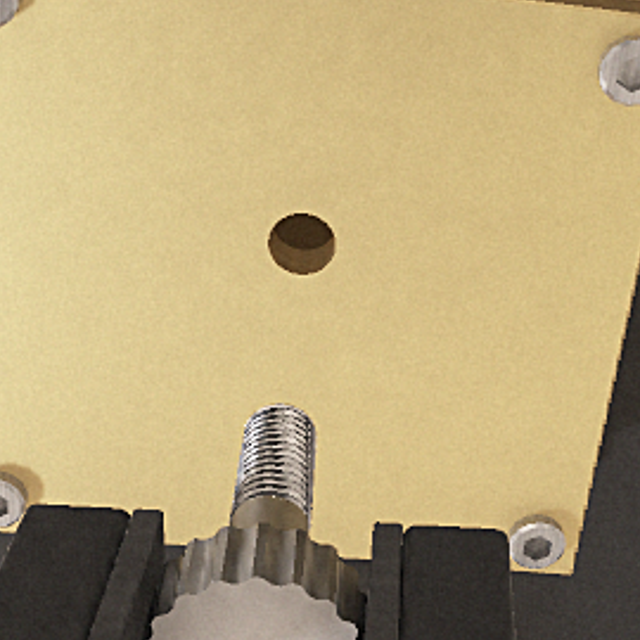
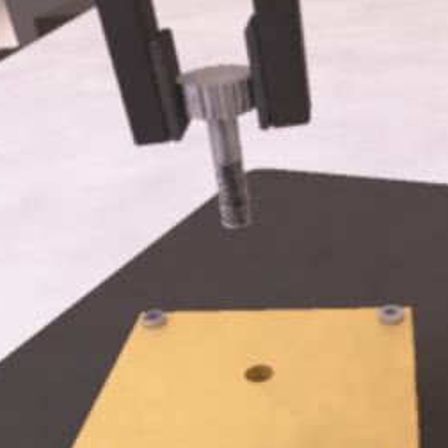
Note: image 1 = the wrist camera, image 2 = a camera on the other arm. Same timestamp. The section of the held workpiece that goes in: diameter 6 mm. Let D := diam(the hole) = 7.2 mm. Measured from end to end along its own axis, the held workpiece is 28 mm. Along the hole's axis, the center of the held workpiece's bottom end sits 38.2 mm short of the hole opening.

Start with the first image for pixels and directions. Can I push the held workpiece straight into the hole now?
Yes. It's lined up and straight, so push it straight in.
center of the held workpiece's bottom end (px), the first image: [280, 432]
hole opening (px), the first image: [302, 244]
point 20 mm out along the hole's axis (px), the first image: [292, 332]
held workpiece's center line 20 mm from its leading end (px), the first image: [262, 590]
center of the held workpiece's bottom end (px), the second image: [237, 222]
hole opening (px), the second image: [259, 373]
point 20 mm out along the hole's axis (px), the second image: [248, 301]
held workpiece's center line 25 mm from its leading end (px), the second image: [217, 90]
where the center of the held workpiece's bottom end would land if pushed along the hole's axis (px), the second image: [259, 372]
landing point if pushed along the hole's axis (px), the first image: [302, 240]
